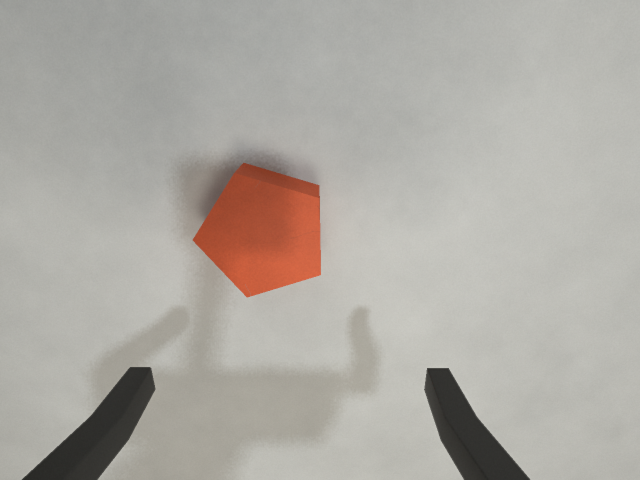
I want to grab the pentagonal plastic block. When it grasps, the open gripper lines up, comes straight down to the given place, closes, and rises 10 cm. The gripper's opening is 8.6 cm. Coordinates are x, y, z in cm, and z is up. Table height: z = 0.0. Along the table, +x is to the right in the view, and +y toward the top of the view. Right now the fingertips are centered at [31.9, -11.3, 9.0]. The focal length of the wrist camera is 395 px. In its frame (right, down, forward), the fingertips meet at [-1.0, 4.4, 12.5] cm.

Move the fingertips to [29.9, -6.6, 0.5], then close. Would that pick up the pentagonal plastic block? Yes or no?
No
